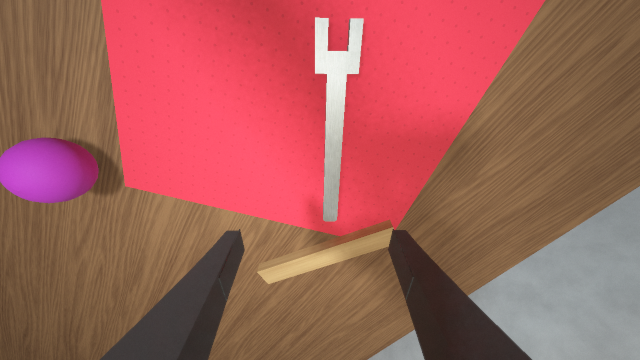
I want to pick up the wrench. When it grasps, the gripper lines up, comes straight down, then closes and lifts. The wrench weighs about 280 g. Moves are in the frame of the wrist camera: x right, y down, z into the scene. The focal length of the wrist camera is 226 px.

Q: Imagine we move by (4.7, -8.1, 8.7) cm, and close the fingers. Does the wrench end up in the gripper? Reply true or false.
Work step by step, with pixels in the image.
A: Open fingertips: (320, 134) and (410, 134)
Their height above the table: 0.3 cm
Way in: clear.
The fingers overlap it by 0.7 cm from their tips.
Width at the pads: 1.6 cm
Once gripped, the pads press on it head-on.
Weight: about 280 g
Center of mass: (333, 132), 0.3 cm horizontally from the middle of where it's gripped
The pads can hold that.
Answer: true

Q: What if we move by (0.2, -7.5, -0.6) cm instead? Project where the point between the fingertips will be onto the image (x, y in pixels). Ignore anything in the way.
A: (320, 112)

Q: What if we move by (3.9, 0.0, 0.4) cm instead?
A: (380, 238)

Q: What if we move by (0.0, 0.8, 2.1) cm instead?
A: (317, 242)

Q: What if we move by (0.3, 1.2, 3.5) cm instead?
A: (320, 243)

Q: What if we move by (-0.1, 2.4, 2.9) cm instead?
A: (315, 261)

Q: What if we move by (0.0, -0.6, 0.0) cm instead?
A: (316, 229)

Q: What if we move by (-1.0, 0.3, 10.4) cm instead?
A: (309, 216)

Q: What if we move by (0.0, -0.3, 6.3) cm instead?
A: (317, 217)
